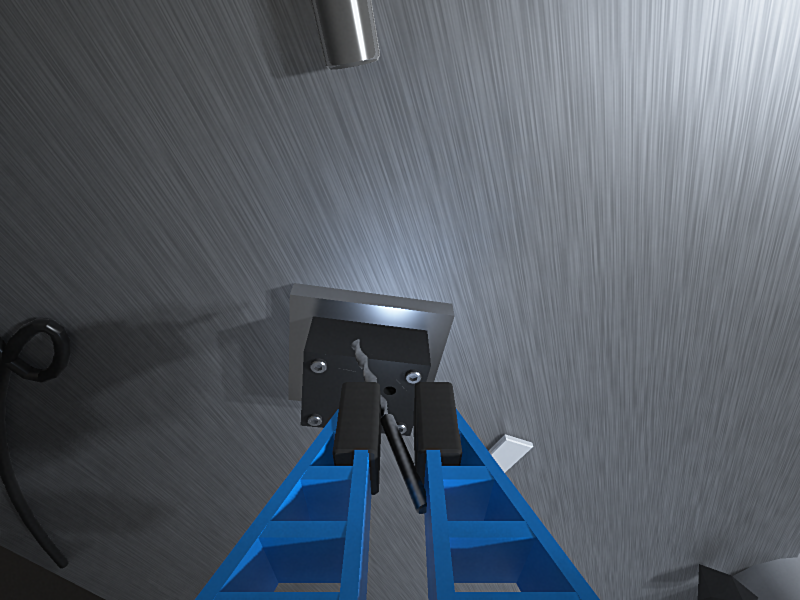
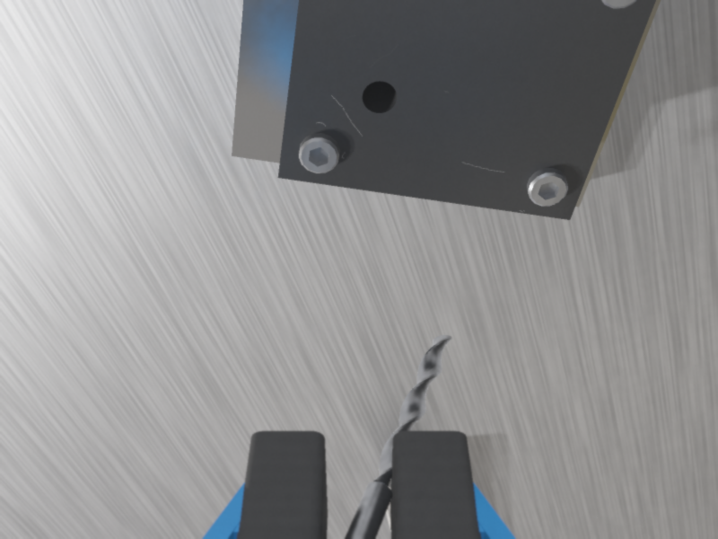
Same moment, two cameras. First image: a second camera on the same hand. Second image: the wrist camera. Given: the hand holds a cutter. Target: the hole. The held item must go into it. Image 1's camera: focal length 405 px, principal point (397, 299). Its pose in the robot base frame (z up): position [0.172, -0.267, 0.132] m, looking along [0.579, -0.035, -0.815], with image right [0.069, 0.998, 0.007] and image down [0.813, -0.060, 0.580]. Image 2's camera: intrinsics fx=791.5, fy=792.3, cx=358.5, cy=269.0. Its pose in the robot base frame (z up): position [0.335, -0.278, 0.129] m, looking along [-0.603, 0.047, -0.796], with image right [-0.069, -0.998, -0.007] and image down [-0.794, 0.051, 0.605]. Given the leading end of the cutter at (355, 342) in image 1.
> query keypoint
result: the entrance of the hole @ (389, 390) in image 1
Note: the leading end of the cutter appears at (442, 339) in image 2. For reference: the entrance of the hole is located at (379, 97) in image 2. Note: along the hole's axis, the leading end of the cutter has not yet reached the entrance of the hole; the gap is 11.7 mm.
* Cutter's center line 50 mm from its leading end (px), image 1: (417, 493)
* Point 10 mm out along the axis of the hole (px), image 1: (389, 412)
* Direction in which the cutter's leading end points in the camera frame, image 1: [-0.34, -0.55, 0.76]
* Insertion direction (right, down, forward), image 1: [-0.01, -0.58, 0.81]
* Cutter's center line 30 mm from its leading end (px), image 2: (379, 492)
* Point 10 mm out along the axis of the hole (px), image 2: (380, 131)
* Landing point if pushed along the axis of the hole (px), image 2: (436, 291)
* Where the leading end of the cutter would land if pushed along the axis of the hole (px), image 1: (358, 318)
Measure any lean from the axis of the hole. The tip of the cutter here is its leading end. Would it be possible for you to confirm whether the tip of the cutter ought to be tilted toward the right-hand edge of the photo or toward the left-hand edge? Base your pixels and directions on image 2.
It ought to be tilted toward the left-hand edge.
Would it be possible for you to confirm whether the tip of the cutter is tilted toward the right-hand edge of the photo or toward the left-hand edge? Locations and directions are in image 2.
It is tilted toward the right-hand edge.
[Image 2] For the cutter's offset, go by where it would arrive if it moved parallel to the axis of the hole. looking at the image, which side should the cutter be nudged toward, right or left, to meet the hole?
left
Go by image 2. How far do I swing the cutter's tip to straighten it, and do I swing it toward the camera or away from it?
2°, toward the camera
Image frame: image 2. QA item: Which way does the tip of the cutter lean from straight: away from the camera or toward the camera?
The tip leans 2° away from the camera.
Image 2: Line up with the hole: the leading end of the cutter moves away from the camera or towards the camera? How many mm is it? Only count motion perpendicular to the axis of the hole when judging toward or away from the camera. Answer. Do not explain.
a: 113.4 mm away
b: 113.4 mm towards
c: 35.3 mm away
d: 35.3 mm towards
d
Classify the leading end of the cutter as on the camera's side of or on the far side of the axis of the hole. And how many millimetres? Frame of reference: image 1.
Camera's side, 33.6 mm
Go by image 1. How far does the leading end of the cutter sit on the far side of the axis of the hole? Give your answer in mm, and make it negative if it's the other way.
-33.6
